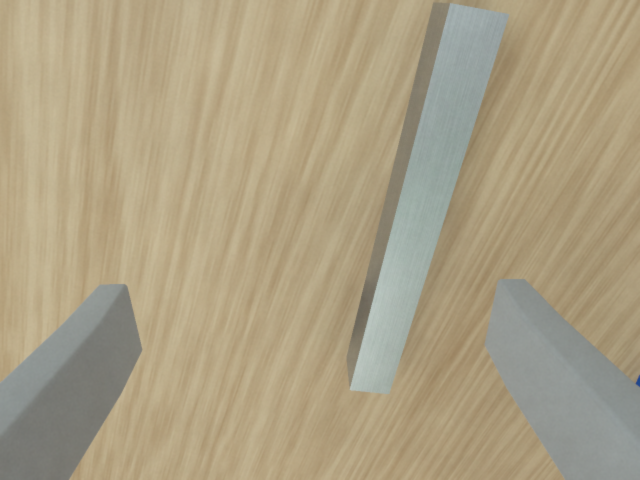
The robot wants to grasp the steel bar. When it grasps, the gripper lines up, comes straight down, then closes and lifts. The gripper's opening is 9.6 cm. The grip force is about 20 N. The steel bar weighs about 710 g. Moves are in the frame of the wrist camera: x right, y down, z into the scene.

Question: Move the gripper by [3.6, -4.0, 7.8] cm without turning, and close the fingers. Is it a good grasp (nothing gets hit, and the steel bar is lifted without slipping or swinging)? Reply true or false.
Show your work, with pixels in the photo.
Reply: Open fingertips: [289, 197] and [507, 194]
Their height above the table: 1.0 cm
Way in: clear.
The fingers overlap it by 1.5 cm from their tips.
Width at the pads: 2.2 cm
Once gripped, the pads press on it about 5° from head-on.
Weight: about 710 g
Center of mass: [407, 227], 1.5 cm horizontally from the middle of where it's gripped
The pads can hold that.
Answer: true
